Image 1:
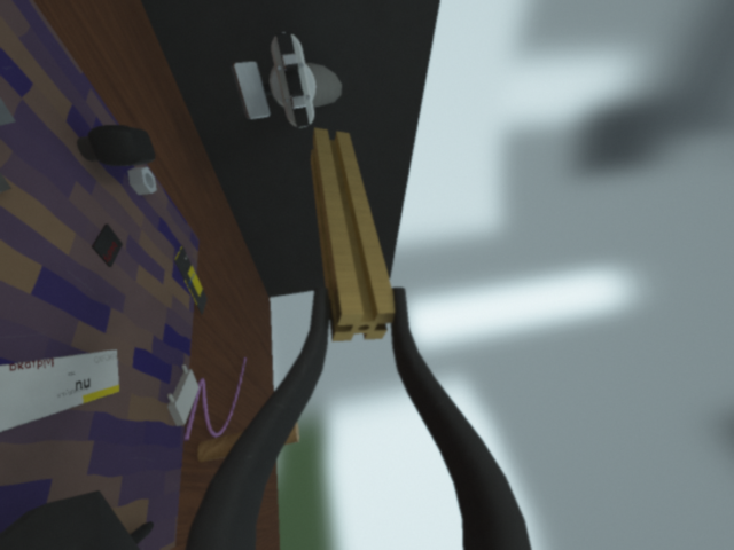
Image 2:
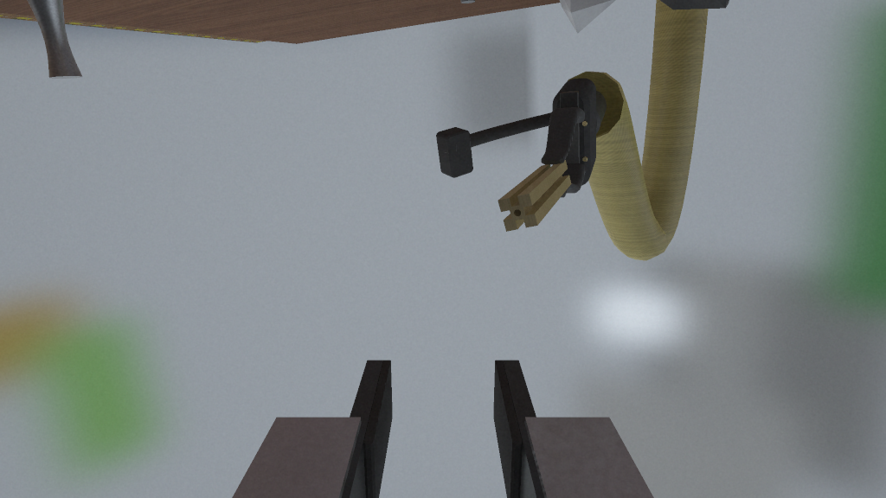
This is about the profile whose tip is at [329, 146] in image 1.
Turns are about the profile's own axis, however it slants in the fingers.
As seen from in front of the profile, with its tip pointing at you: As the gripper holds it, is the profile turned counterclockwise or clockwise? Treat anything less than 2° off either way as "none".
counterclockwise
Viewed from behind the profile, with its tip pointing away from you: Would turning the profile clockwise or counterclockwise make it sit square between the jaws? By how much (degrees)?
counterclockwise, 13.4°
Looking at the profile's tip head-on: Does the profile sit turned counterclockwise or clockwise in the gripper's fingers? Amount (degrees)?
counterclockwise, 13.4°
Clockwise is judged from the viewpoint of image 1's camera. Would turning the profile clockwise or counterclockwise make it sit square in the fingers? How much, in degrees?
counterclockwise, 13.4°
